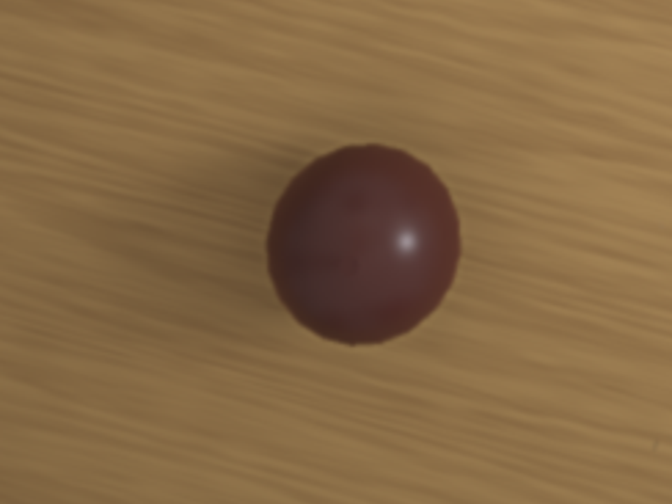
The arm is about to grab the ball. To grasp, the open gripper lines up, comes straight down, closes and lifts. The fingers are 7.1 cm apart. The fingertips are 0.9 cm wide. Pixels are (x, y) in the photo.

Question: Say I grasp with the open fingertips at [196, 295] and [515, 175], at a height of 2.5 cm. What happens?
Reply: It's held firmly, and lifts cleanly.
